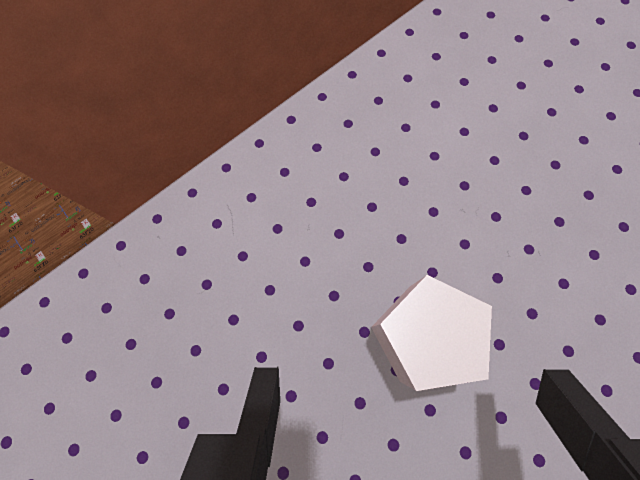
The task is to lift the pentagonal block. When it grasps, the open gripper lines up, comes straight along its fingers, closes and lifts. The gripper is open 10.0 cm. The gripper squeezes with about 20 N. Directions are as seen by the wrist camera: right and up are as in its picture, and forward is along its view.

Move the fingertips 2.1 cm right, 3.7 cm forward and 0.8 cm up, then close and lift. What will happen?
It's held firmly, and lifts cleanly.
